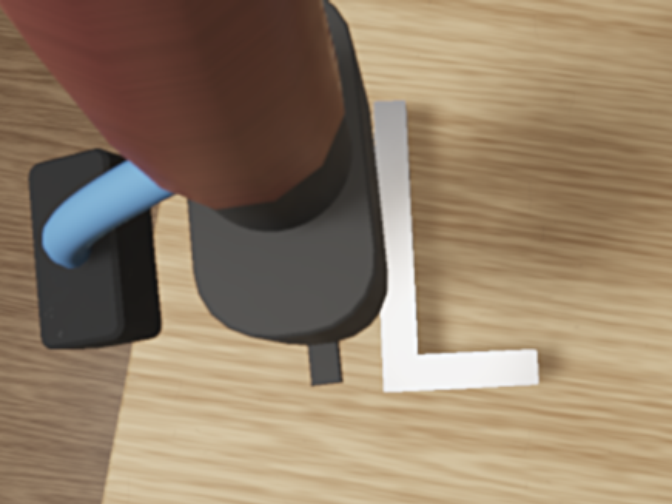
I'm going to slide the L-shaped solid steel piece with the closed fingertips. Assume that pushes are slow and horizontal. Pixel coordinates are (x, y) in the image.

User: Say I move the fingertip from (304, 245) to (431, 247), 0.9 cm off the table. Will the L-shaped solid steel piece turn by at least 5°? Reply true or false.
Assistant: true
